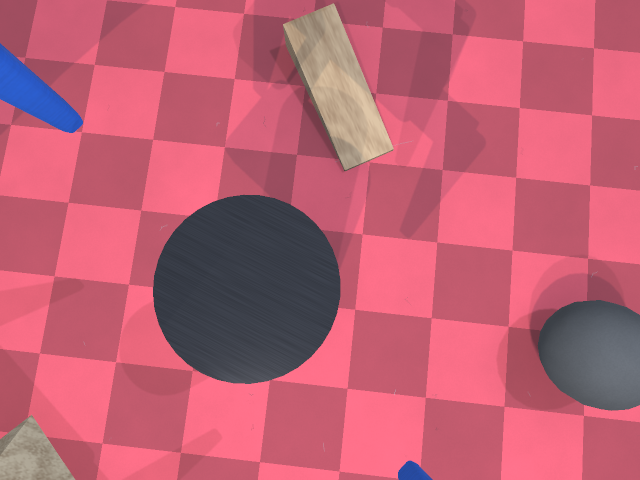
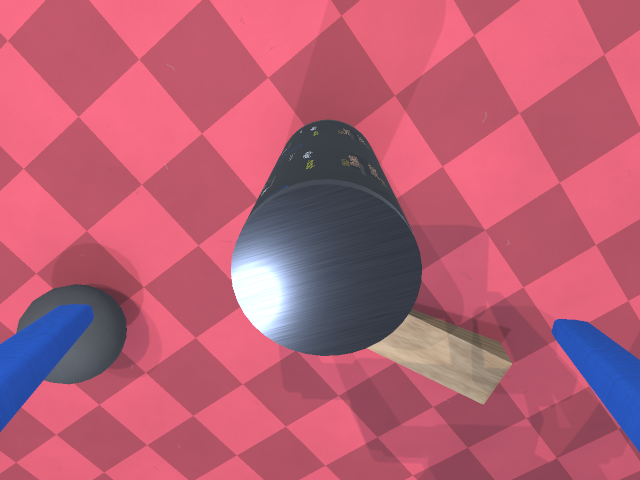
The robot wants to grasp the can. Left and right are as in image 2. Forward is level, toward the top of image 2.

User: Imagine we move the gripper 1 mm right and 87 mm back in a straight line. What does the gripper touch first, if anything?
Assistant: Nothing
